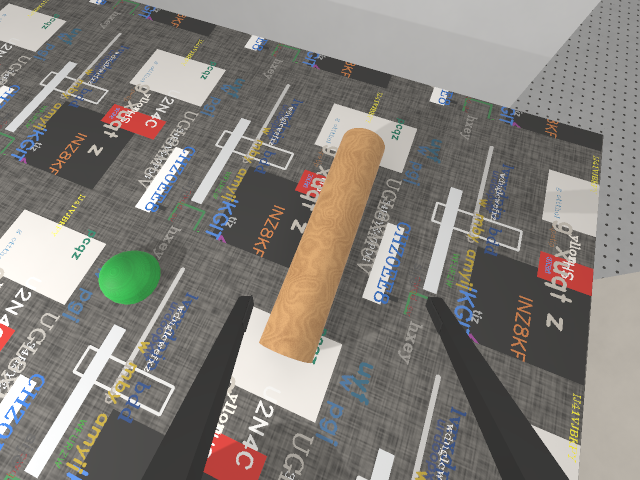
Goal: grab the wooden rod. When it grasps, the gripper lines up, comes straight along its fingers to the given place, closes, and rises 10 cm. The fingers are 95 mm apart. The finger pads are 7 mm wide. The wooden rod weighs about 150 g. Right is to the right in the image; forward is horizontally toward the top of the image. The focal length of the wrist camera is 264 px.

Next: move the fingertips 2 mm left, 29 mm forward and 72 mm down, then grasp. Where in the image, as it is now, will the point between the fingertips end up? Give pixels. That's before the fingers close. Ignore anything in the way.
[330, 274]

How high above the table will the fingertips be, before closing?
7 mm

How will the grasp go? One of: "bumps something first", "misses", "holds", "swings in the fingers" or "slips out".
holds
